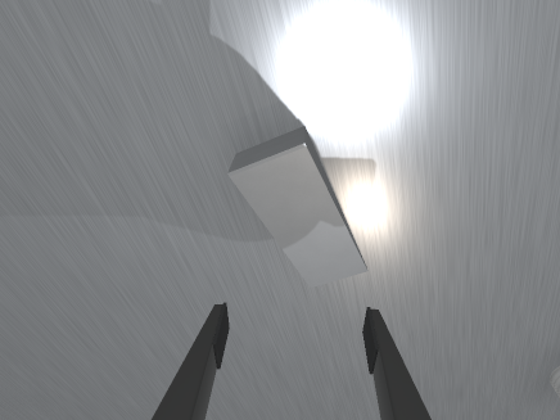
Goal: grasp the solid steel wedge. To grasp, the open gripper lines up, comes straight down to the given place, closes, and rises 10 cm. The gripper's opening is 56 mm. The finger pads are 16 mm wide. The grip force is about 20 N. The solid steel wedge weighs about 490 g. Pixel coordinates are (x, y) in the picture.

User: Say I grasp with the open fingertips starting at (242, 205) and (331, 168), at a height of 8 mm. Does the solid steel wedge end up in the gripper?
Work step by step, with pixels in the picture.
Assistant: Way in: clear.
The fingers overlap it by 13 mm from their tips.
Width at the pads: 41 mm
Once gripped, the pads press on it head-on.
Weight: about 490 g
Center of mass: (298, 205), 14 mm horizontally from the middle of where it's gripped
The pads can hold that.
Answer: Yes.
